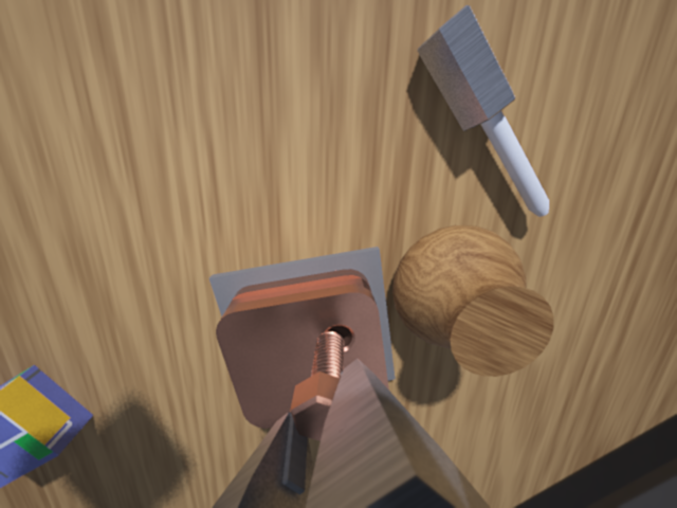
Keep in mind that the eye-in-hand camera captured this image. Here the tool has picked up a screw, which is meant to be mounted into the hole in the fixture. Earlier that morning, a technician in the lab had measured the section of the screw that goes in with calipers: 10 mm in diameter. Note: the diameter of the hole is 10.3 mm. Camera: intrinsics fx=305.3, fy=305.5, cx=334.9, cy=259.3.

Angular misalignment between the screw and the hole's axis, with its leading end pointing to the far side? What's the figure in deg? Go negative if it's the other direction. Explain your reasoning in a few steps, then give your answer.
If it were straight, the screw would be seen about 35° from end-on
It's seen about 40° from end-on
Its back end leans 40 - 35 = 5° to the far side, so its leading end points to the near side
Final answer: -5
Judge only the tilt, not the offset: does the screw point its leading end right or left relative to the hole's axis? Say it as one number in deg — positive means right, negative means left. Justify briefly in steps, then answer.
Leading end at (330, 342)
30 mm back along its center line: (323, 418)
If it were straight, that would be at (333, 410)
The difference has a component of 11.2 px left
At about 3.85 px/mm, that's 11.2 / 3.85 = 2.9 mm
Its back end leans asin(2.9 / 30) = 6° that way, so its leading end points right
Final answer: 6
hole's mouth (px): (338, 338)
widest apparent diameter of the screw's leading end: 27 px
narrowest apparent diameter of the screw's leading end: 21 px
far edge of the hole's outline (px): (339, 350)
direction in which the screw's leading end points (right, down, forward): [0.05, -0.42, 0.90]
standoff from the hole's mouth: 5.6 mm
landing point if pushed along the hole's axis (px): (330, 333)
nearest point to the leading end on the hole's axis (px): (339, 347)
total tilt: 8°
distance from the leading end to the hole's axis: 4.1 mm
